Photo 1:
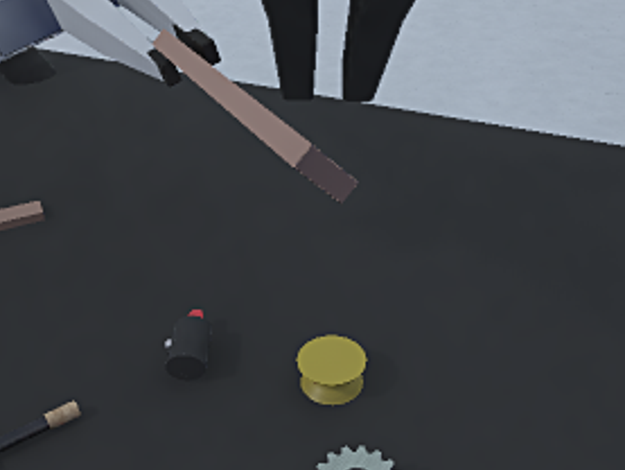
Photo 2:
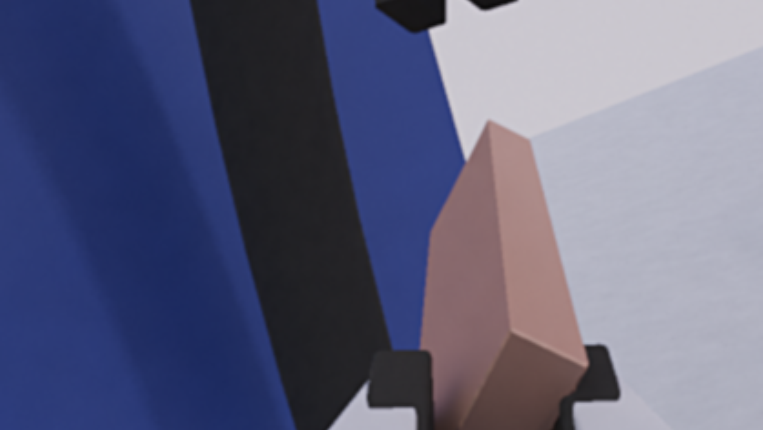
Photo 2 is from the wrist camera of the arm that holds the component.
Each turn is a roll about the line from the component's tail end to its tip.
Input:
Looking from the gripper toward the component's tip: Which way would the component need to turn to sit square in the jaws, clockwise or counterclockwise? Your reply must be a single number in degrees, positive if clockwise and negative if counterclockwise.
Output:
-28
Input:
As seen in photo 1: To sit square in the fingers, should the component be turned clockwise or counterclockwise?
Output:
clockwise
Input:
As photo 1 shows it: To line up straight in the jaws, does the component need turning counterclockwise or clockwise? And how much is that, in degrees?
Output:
clockwise, 28°
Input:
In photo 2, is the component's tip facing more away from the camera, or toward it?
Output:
away
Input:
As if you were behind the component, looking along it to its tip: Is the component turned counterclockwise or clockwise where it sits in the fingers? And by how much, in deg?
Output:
clockwise, 28°
